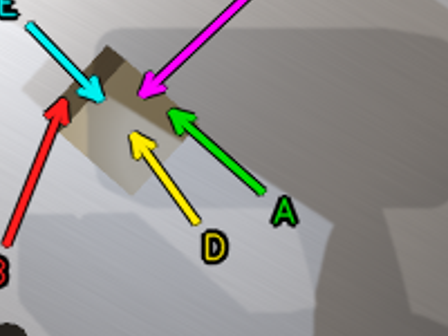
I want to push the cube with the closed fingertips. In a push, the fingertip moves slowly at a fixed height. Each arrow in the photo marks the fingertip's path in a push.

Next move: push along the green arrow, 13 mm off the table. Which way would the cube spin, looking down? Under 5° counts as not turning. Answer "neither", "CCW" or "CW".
CCW
